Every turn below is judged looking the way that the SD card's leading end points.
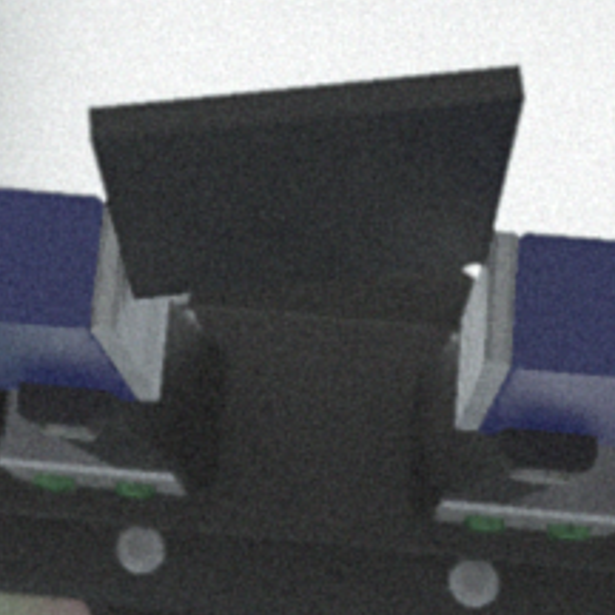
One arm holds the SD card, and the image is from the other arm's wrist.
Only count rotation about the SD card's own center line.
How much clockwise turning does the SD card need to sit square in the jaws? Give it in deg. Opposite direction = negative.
-11

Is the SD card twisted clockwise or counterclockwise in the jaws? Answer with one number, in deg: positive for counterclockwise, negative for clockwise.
-11
